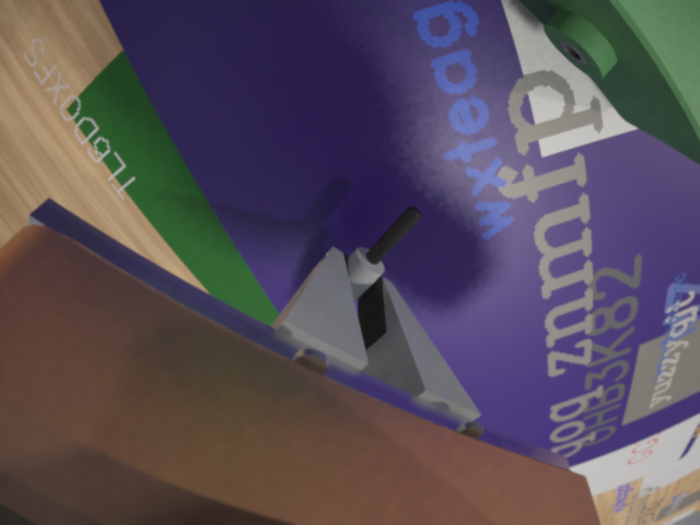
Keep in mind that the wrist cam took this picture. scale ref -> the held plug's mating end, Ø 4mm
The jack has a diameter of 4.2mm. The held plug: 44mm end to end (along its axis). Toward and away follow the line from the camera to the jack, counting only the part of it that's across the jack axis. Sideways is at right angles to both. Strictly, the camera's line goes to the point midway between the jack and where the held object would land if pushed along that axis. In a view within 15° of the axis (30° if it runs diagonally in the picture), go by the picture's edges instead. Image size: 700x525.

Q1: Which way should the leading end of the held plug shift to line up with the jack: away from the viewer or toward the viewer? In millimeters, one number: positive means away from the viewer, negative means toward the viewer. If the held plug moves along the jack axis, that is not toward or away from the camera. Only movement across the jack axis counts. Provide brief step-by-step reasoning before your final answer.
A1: Leading end at (417, 210), jack at (572, 52)
Gap along the axis ≈ 50.0 mm
Pushed straight in, it lands at (560, 52)
Its miss has a component of 8.1 px away from the viewer
Scale that way ≈ 1.15 px/mm
Offset = 8.1 / 1.15 = 7.0 mm
So: -7.0
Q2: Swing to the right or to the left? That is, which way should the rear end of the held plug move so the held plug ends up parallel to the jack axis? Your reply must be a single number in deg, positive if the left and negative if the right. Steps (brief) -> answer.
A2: Leading end at (417, 210)
20 mm back along its center line: (365, 265)
If it were straight, that would be at (365, 265)
The difference has a component of 0.0 px to the left
At about 3.9 px/mm, that's 0.0 / 3.9 = 0.0 mm
Its rear end leans asin(0.0 / 20) = 0° that way
So: 0
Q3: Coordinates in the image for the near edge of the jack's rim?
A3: (574, 50)
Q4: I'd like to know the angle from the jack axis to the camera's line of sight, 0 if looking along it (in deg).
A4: 74 degrees
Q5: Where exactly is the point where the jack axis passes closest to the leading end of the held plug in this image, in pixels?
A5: (417, 222)
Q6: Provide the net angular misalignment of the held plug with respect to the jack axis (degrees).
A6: 0 degrees
